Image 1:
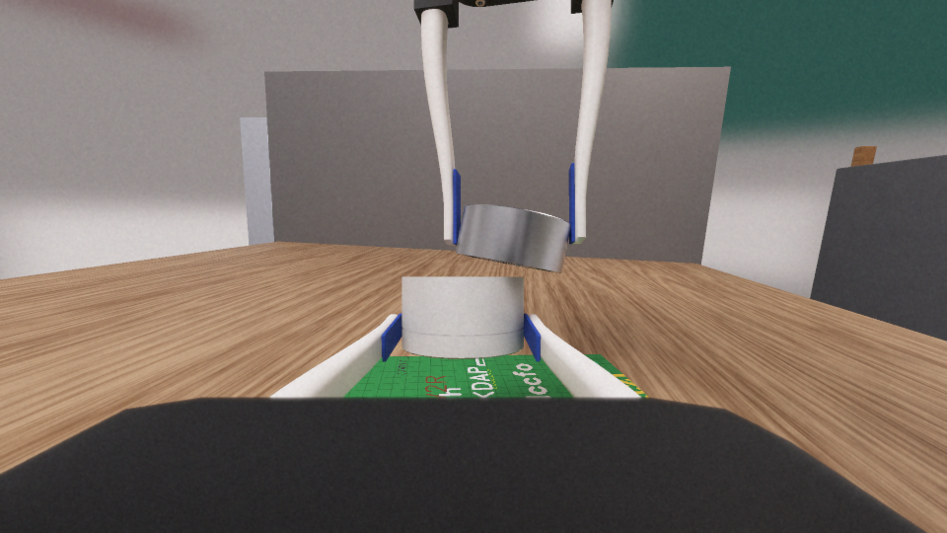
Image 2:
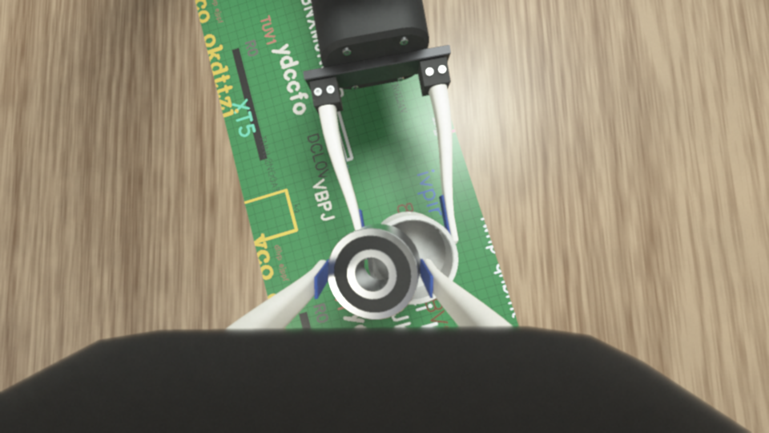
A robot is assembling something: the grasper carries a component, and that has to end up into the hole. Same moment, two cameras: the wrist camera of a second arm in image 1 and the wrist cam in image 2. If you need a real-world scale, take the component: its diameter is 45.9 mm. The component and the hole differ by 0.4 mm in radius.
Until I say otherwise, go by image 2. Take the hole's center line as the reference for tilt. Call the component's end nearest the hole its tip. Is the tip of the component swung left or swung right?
It's swung right.

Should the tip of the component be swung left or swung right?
It should be swung left.

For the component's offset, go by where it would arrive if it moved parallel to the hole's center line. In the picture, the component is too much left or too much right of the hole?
Too much left

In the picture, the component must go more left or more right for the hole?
More right
